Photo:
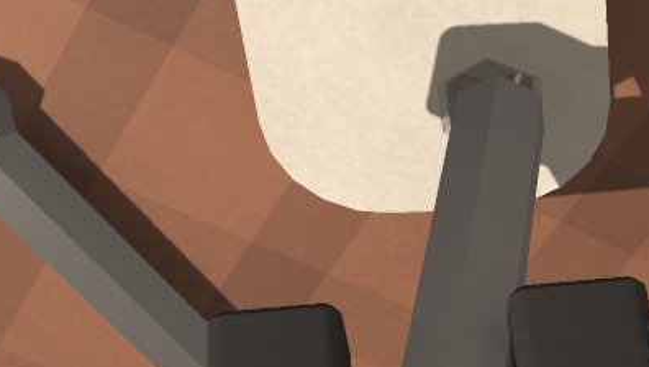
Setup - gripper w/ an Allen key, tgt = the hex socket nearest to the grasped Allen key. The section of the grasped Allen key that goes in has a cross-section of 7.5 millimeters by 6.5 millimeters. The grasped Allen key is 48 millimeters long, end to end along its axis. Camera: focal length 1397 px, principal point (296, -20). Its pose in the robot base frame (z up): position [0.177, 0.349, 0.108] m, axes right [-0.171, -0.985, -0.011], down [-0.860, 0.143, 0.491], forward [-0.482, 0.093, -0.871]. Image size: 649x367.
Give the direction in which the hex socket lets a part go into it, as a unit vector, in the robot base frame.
[0.00, -0.09, -1.00]
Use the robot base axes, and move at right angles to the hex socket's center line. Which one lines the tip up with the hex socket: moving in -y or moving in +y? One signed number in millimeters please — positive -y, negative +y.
-1.0
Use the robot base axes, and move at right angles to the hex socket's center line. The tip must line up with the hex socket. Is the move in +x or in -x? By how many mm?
-x, 1.7 mm
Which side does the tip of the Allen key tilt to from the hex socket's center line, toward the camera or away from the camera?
toward
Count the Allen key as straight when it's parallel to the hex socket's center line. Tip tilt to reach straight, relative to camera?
5° away from the camera.
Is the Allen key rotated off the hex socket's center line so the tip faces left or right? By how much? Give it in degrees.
right, 8°
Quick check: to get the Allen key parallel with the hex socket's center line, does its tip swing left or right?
left
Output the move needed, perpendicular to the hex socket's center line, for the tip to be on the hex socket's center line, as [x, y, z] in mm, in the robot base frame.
[-1.7, 1.0, -0.1]
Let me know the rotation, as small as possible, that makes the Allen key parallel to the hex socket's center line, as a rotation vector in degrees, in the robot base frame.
[8, 5, 0]
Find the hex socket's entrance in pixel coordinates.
(490, 106)
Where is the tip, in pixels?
(501, 108)
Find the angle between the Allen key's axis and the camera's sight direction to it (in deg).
41°
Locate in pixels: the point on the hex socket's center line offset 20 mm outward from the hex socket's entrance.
(497, 273)
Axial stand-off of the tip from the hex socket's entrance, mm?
2.8 mm
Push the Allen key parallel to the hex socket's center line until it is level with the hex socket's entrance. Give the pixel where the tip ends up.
(500, 88)
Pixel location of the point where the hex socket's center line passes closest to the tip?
(491, 126)
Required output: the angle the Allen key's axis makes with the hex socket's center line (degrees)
9°
